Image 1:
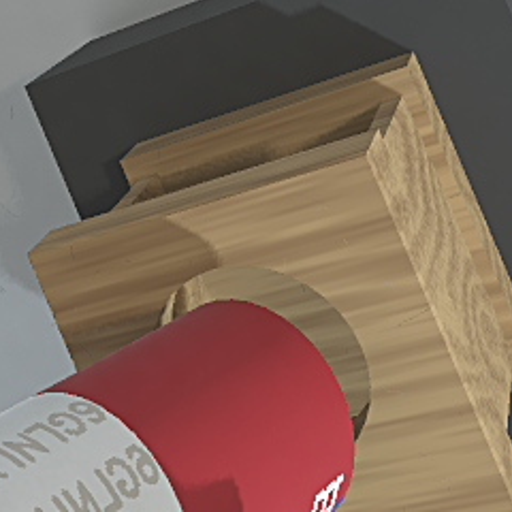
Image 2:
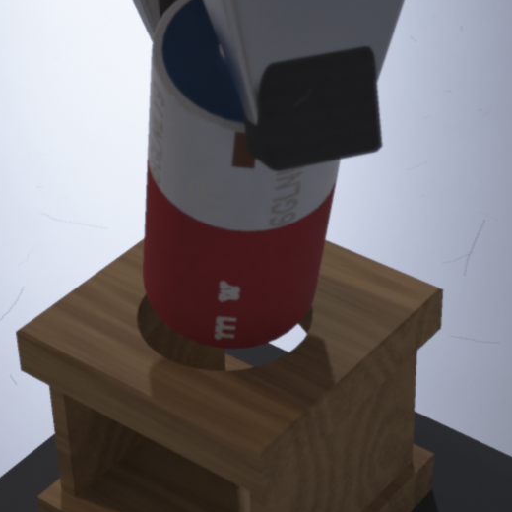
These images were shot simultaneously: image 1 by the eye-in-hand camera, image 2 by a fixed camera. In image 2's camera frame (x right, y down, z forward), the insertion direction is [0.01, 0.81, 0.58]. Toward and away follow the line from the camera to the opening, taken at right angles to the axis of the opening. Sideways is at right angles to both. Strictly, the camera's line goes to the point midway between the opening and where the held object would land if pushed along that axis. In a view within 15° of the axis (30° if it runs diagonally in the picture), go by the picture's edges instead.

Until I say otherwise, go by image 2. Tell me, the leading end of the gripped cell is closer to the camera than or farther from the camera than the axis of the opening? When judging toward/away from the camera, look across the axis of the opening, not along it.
farther
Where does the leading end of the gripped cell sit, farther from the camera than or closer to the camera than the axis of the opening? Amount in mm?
farther, 1.6 mm
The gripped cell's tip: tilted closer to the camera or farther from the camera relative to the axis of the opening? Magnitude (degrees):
farther, 18.7 degrees
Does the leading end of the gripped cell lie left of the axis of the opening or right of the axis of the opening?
right
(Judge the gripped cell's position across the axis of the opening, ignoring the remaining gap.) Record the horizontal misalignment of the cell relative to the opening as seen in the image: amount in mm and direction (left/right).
1.0 mm right
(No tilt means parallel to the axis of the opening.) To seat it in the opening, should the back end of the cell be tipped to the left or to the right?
left
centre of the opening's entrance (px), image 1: (257, 372)
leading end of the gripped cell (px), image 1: (253, 413)
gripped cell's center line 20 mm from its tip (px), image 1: (146, 488)
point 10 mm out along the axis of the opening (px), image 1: (235, 418)
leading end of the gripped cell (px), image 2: (230, 276)
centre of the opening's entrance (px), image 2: (224, 313)
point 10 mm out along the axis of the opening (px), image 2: (222, 260)
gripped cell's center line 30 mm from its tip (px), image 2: (244, 150)
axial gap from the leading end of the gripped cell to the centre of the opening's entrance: 5.8 mm
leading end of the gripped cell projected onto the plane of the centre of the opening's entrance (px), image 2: (231, 306)
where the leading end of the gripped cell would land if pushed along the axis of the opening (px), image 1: (265, 386)
